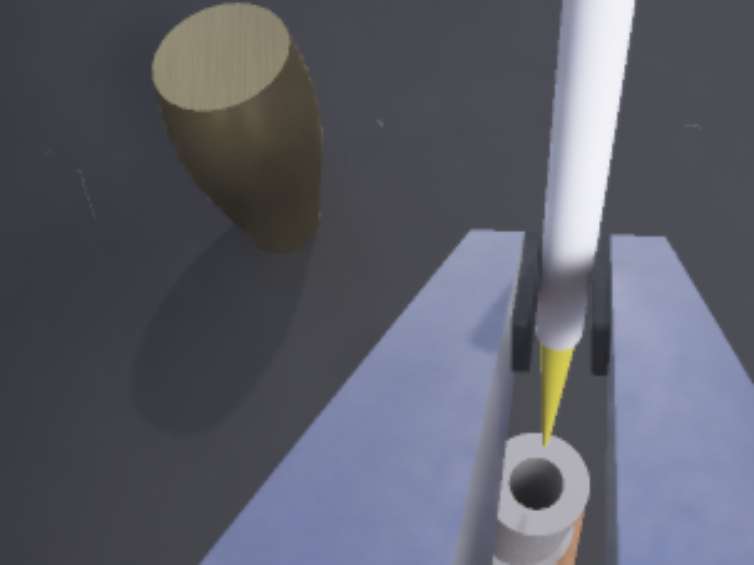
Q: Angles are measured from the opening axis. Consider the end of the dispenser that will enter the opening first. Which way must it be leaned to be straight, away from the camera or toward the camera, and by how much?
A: Away from the camera, 6.4°

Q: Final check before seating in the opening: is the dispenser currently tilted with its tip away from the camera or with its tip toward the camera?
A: It is tilted with its tip 6.4° toward the camera.

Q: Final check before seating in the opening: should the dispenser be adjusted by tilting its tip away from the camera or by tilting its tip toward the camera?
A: It should be adjusted by tilting its tip 6.4° away from the camera.

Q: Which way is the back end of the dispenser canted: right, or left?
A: It's canted left.

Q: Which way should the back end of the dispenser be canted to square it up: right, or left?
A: It should be canted right.

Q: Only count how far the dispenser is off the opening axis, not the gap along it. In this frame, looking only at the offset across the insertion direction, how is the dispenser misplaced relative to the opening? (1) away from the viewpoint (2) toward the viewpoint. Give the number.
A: 1

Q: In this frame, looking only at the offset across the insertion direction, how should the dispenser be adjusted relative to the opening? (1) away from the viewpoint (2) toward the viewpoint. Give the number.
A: 2

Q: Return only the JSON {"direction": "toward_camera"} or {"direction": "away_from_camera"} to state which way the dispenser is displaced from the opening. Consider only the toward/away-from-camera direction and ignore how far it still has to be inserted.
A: {"direction": "away_from_camera"}
